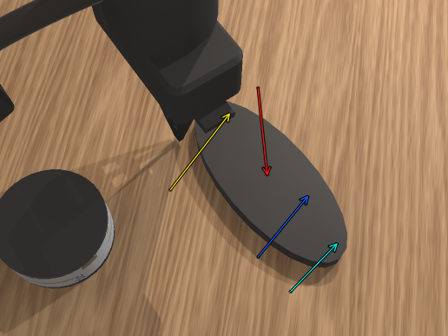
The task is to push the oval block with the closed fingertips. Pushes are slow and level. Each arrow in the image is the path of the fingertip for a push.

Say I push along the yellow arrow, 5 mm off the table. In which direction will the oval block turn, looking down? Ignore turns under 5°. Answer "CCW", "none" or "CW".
CW
